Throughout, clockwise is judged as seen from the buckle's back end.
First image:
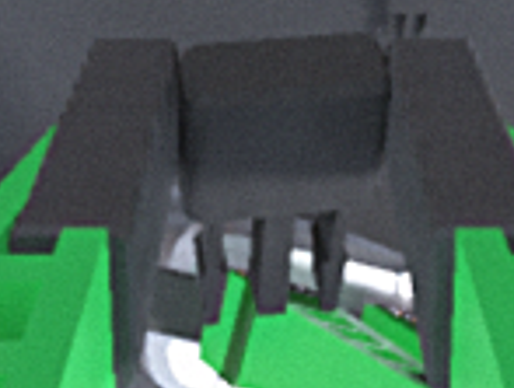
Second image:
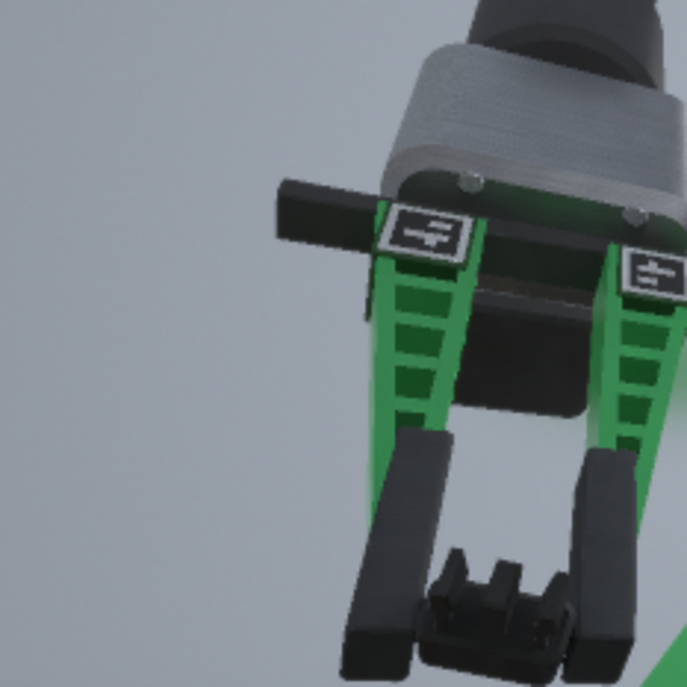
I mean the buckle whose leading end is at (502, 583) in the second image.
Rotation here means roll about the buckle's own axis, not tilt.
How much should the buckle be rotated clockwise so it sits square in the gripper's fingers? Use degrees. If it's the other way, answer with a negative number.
11.0
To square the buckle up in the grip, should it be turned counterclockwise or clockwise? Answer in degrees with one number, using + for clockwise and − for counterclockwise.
11.0
